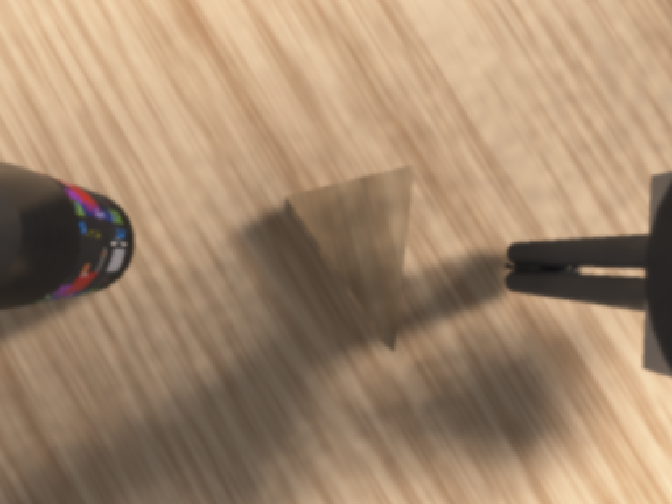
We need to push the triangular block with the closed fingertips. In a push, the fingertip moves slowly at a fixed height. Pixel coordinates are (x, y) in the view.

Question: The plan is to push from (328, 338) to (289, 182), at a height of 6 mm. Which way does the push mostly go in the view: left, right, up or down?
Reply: up

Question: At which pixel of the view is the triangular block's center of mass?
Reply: (359, 238)

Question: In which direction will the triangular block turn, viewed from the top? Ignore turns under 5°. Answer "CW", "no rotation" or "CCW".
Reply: CW
